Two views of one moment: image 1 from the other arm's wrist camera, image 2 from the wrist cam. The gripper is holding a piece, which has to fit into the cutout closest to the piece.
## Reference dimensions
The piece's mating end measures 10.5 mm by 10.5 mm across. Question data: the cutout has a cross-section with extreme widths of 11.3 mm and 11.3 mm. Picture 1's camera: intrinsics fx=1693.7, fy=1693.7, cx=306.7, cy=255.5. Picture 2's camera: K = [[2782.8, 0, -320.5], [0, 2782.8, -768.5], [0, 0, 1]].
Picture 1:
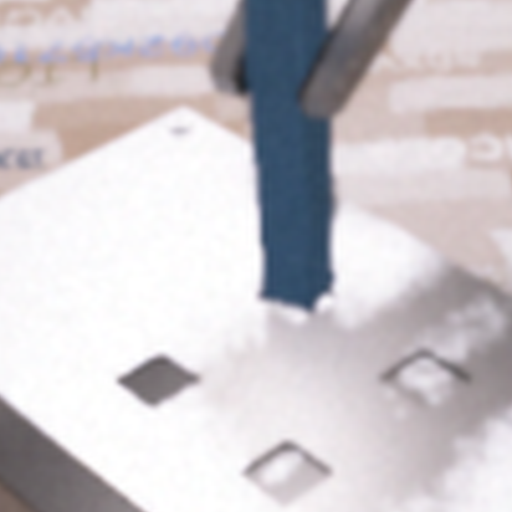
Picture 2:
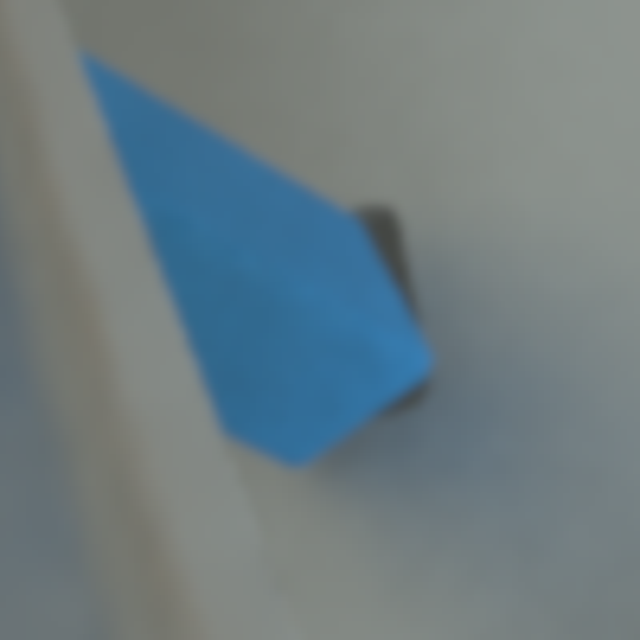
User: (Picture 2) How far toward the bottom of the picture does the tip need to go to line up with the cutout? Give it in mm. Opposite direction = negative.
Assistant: -0.8
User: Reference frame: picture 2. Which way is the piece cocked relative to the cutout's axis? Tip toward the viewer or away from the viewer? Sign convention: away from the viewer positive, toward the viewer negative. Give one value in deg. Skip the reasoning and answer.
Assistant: 0
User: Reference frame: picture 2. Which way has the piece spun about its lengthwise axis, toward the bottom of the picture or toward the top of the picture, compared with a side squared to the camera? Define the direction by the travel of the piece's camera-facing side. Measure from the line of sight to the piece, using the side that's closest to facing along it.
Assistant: Down
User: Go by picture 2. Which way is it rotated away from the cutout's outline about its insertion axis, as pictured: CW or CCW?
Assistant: CCW
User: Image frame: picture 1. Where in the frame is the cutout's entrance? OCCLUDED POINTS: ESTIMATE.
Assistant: [294, 296]
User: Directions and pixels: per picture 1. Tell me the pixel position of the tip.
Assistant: [298, 292]
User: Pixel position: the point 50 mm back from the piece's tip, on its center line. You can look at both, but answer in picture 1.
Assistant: [288, 40]
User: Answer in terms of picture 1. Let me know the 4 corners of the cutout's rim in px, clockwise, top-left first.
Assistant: [248, 296], [295, 268], [340, 296], [293, 325]
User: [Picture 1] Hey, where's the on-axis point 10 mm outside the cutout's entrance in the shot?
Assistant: [292, 250]
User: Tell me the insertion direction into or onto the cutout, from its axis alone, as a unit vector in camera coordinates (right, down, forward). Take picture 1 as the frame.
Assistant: [0.03, 0.80, 0.59]
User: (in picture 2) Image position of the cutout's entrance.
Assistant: [324, 323]
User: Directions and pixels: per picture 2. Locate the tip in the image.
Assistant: [326, 341]
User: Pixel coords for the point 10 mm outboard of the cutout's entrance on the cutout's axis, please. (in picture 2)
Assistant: [228, 270]
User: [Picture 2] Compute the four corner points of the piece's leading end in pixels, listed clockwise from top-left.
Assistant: [229, 318], [351, 226], [428, 366], [299, 461]
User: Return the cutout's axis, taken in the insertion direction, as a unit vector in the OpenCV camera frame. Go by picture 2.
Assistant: [0.64, 0.51, 0.57]
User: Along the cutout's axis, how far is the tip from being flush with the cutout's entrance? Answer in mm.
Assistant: 0.2 mm
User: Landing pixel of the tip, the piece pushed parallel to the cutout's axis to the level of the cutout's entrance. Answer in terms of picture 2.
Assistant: [327, 342]
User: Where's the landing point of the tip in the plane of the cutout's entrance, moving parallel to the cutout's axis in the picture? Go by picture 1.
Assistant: [298, 293]
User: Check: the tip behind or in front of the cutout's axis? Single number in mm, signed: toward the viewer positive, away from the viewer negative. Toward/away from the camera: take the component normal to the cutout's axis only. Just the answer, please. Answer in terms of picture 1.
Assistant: -0.7
